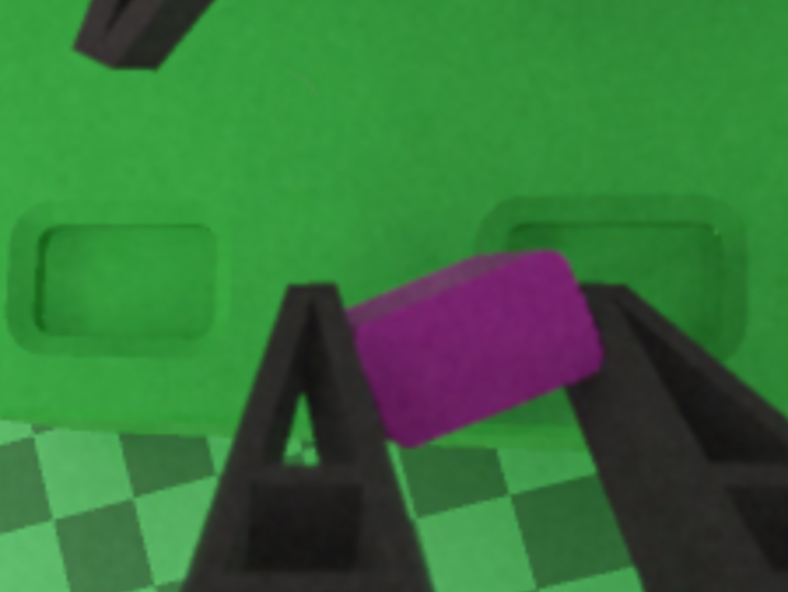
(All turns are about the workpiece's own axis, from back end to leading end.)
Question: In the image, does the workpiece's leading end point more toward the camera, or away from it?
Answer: Away

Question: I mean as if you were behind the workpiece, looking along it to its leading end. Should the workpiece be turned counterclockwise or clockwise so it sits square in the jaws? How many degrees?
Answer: Clockwise, 23 degrees

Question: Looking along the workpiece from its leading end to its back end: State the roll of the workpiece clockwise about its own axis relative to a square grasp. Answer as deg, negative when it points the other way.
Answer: +23

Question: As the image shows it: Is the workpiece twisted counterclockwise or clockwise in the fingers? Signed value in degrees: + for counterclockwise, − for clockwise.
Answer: +23
